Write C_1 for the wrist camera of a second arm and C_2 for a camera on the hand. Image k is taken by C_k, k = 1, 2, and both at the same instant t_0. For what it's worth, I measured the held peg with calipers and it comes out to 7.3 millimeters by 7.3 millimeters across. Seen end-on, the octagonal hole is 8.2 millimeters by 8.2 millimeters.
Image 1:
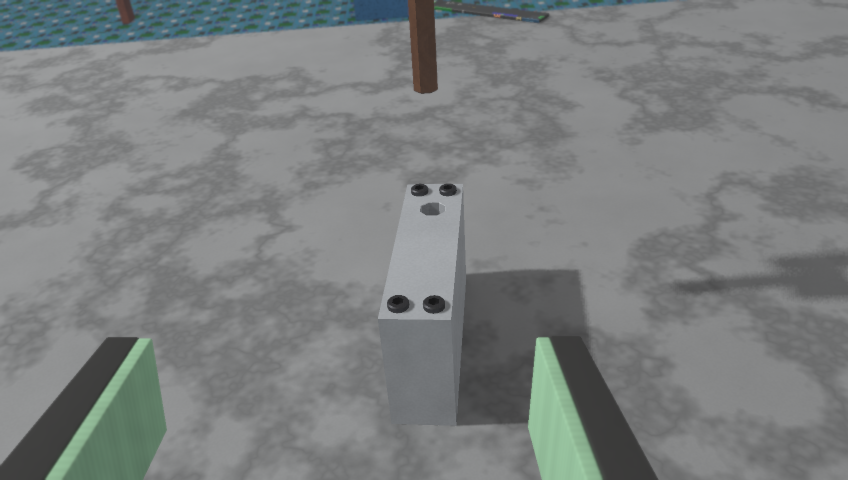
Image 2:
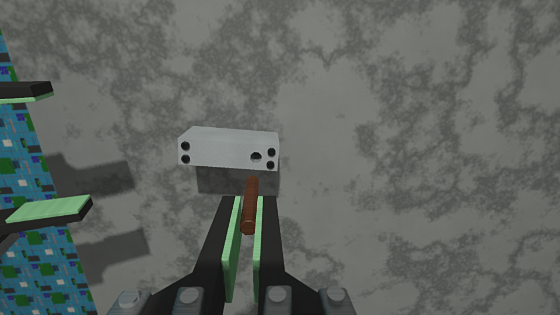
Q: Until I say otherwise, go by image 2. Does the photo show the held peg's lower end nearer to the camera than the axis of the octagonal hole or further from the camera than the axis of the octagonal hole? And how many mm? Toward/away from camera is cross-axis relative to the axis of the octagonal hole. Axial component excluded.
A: 0.2 mm further
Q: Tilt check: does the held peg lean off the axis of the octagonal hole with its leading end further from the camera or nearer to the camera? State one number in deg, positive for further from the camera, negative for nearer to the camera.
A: 0
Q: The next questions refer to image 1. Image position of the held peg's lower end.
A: [425, 89]
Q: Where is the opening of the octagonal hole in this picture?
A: [432, 208]
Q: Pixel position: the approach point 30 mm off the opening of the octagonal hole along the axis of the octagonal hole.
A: [427, 127]
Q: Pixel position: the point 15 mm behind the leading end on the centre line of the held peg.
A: [423, 40]
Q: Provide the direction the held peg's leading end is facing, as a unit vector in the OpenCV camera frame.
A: [0.05, 0.84, 0.55]
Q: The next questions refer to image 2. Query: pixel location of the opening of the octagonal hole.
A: [256, 157]
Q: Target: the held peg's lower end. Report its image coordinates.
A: [252, 180]
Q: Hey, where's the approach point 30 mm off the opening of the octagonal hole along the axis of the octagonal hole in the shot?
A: [253, 172]
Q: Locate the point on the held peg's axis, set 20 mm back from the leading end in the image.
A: [251, 196]
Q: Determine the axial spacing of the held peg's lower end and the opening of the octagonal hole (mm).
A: 42.4
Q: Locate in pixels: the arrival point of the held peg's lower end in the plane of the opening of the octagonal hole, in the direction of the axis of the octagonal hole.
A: [255, 157]
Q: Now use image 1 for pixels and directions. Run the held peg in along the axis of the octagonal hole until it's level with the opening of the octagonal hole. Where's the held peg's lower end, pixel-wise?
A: [433, 208]
